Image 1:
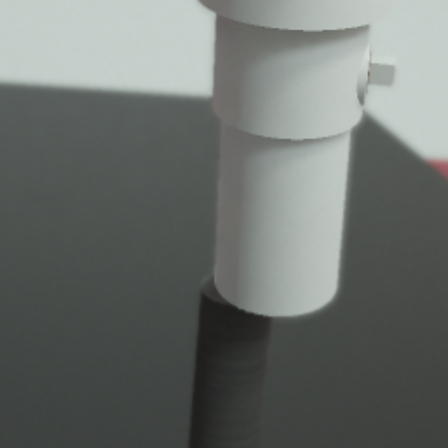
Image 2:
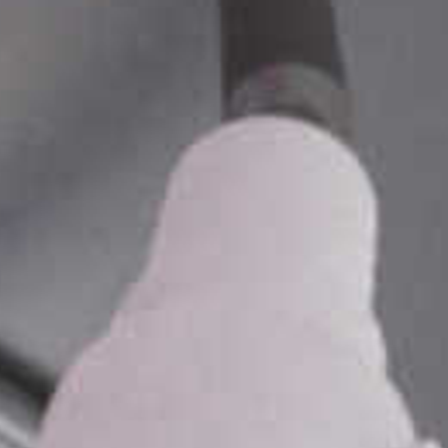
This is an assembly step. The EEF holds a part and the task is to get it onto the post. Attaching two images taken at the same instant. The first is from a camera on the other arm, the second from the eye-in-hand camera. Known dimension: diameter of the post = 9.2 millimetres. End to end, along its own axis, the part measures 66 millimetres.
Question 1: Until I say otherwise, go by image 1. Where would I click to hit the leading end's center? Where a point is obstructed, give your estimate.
(275,282)
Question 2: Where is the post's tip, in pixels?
(239,273)
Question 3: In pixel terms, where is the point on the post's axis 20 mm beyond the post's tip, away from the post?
(252,116)
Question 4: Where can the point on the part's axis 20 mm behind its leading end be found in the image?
(285,128)
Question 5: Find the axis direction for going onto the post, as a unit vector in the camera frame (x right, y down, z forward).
[-0.09, 0.96, 0.26]
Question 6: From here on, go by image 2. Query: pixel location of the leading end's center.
(270,213)
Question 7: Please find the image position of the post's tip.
(289,135)
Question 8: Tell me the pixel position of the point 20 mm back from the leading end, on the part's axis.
(248,344)
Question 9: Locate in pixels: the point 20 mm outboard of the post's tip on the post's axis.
(303,255)
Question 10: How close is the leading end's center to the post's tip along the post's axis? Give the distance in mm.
1 mm
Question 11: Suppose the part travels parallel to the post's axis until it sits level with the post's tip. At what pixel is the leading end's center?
(269,208)
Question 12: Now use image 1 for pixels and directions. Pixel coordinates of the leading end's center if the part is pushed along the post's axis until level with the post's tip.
(274,289)
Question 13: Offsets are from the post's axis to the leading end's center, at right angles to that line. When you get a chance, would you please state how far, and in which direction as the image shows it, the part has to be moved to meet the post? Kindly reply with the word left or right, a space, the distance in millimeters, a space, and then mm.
left 4 mm
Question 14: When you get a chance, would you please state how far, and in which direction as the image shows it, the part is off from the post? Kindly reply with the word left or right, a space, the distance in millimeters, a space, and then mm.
right 4 mm
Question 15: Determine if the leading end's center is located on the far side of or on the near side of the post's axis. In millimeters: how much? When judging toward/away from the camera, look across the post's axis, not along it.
3 mm to the near side
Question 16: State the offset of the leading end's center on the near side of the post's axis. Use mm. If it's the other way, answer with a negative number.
3
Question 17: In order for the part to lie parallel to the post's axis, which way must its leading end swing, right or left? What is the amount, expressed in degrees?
2° left
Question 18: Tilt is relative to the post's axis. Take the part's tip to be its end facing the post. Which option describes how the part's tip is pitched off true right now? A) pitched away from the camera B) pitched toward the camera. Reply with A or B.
A
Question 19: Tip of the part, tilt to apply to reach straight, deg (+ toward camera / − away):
6°
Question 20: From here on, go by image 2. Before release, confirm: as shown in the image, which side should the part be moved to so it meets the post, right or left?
Right
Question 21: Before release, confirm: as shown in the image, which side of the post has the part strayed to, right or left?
Left
